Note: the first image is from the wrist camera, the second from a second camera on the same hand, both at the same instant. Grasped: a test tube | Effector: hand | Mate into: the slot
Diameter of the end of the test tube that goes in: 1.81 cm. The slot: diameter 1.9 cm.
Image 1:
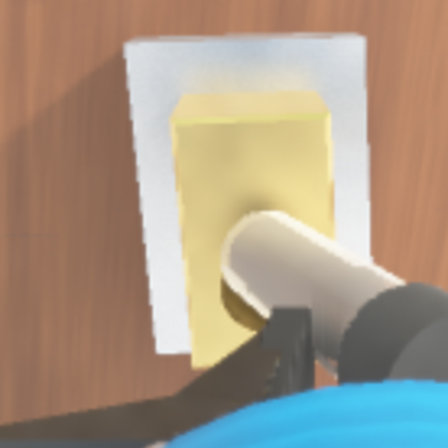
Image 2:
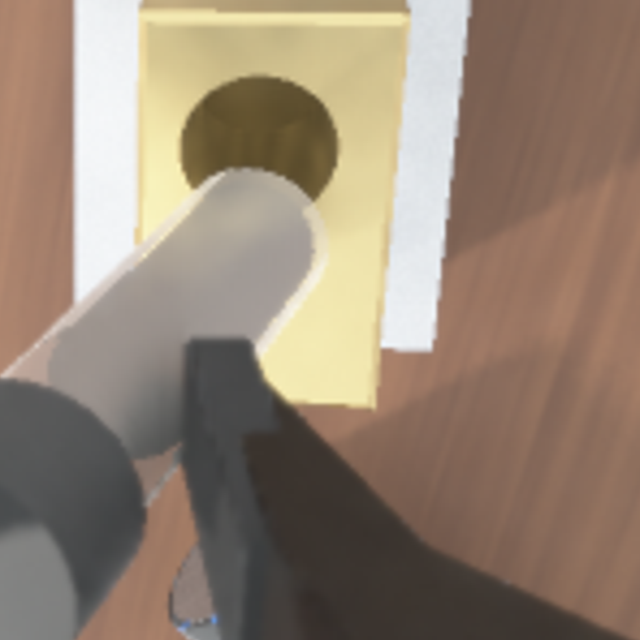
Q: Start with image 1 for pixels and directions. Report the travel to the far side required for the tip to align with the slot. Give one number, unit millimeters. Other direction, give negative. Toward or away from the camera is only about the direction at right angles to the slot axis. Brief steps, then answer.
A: Image 1: tip at [263, 254], slot at [267, 290]
Image 2: tip at [256, 236], slot at [258, 150]
Let g be the gap along the axis, d the offset away from image 1's camera, and s the offset to the right in image 1
s ≈ -0.1 mm
In image 1 it looks -7.1 mm out along the axis: 0.31 g + 0.95 d = -7.1
In image 2 it looks 10.4 mm out along the axis: 0.34 g - 0.94 d - 0.03 s = 10.4
Solving: g = 5.2 mm, d = -9.2 mm
=> 9.2

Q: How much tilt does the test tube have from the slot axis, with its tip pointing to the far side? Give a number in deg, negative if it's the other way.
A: 0
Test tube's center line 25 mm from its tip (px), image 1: [310, 287]
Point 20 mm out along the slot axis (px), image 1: [269, 322]
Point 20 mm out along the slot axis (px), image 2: [257, 212]
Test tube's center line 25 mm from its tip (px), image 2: [181, 320]
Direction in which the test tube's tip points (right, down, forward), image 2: [0.48, -0.39, 0.79]
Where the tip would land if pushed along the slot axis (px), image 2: [256, 219]
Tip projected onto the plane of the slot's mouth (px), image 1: [263, 247]
